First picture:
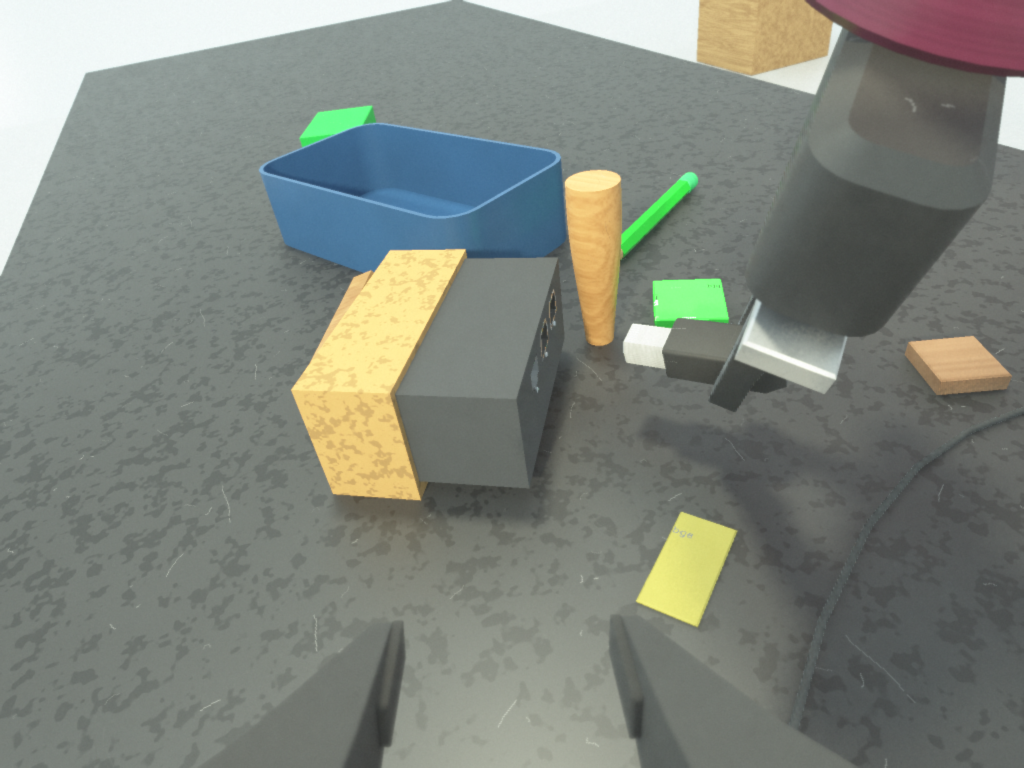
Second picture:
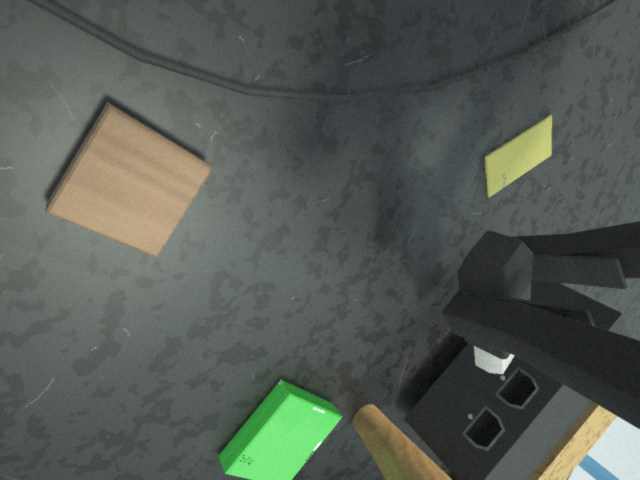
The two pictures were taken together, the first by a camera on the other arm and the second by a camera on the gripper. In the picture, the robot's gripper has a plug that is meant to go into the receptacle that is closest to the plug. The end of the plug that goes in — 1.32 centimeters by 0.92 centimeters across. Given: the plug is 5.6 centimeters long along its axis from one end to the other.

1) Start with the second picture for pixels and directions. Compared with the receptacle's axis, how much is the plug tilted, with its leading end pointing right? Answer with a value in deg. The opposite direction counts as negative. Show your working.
Leading end at (496, 358)
50 mm back along its center line: (494, 263)
If it were straight, that would be at (445, 293)
The difference has a component of 54.5 px right
At about 3.55 px/mm, that's 54.5 / 3.55 = 15.4 mm
Its back end leans asin(15.4 / 50) = 18° that way, so its leading end points left
Answer: -18

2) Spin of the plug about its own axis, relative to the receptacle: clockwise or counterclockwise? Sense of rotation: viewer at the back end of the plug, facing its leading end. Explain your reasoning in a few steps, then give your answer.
Across its leading end, its midline runs from (484, 352) to (508, 364)
Matched to the receptacle, that would run from (486, 350) to (507, 366)
So it's rolled about 13° counterclockwise
Answer: counterclockwise

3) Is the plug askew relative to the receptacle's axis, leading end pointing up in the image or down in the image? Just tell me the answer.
down
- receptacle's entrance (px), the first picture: (544, 338)
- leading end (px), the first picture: (630, 341)
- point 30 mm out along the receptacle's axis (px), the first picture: (623, 339)
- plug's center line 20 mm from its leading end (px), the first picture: (682, 348)
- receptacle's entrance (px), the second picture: (518, 389)
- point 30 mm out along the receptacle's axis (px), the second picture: (497, 362)
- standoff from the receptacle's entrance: 32.4 mm
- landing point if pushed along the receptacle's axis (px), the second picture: (519, 388)
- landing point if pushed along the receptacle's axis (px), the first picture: (543, 339)
